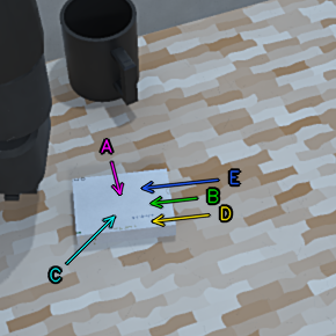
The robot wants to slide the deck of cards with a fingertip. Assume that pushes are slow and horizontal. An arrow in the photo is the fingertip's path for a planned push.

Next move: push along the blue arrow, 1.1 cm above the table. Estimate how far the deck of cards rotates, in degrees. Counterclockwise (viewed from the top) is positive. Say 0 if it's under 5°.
7
